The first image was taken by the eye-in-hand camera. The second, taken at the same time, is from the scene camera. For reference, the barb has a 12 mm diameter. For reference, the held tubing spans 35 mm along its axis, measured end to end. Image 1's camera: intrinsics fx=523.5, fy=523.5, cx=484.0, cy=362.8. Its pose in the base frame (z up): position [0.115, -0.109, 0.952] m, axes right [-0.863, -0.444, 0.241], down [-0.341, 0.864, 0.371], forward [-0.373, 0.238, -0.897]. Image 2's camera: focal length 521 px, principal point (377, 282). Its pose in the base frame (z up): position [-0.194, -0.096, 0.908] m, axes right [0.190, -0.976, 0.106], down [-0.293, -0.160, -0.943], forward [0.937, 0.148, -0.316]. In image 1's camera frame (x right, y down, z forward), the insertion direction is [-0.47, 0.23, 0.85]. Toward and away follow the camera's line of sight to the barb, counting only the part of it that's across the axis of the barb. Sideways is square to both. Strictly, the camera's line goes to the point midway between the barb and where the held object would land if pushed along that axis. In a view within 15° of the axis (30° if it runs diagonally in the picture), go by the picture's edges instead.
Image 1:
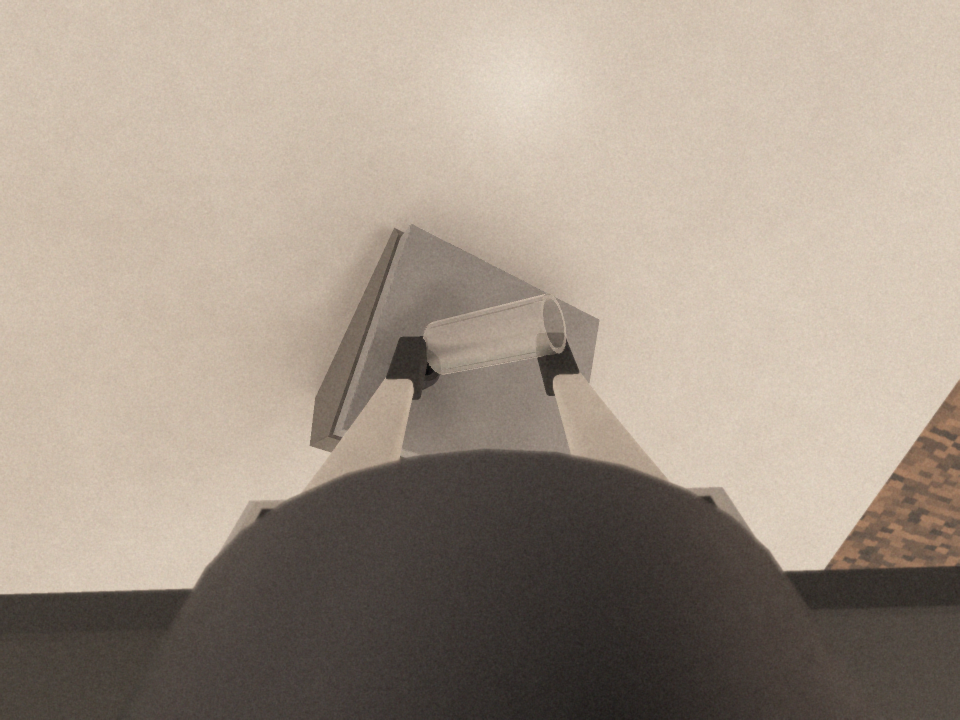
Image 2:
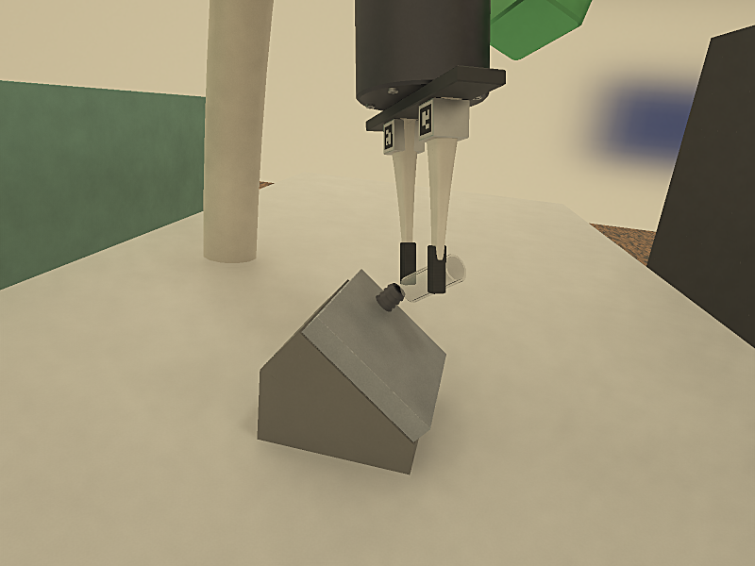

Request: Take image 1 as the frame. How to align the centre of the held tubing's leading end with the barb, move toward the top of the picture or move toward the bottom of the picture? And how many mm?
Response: Down, 2.0 mm
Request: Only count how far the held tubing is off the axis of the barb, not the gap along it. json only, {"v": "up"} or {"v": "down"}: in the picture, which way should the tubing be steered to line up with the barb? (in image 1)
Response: {"v": "down"}
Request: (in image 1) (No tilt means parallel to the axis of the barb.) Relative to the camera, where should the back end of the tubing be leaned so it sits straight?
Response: Toward the camera
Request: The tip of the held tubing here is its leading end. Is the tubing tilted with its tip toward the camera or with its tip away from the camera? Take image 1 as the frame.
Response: It's tilted 26° with its tip toward the camera.
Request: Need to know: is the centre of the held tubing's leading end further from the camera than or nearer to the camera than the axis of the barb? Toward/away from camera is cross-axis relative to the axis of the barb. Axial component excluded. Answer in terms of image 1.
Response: Further
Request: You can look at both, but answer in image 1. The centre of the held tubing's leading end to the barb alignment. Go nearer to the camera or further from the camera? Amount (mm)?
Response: Nearer, 3.8 mm
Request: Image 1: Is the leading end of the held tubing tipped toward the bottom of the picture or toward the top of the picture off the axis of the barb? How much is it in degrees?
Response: Up, 16°
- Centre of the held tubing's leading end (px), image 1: (438, 348)
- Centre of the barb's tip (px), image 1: (425, 365)
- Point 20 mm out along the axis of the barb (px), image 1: (455, 346)
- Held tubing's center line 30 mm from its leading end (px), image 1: (536, 327)
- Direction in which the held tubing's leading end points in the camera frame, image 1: [-0.85, 0.16, 0.50]
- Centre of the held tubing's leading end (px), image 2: (410, 289)
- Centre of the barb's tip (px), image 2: (399, 289)
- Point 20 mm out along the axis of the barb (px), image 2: (425, 265)
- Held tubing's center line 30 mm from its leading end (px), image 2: (448, 271)
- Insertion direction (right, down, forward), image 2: [-0.68, 0.65, 0.35]
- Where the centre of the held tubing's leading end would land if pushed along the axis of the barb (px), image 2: (404, 295)
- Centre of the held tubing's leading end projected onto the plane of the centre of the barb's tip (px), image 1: (431, 352)
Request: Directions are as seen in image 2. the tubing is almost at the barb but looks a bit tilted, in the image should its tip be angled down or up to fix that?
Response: its tip should be angled down.
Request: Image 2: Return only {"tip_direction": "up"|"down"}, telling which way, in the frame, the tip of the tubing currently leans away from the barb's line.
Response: {"tip_direction": "up"}
